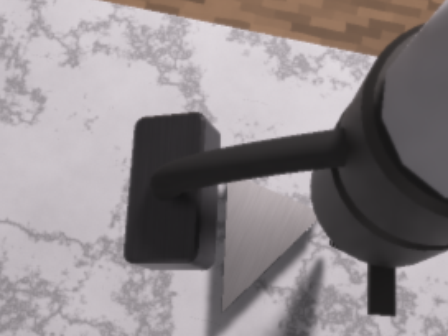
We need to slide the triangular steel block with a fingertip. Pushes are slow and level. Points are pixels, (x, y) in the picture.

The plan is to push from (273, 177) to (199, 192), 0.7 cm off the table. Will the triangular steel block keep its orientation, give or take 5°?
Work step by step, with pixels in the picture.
In the picture, it goes mostly left.
The center of mass is at (256, 234).
The push's line passes above the center of mass.
Pushing left, above the center of mass, turns it counterclockwise.
Answer: No.
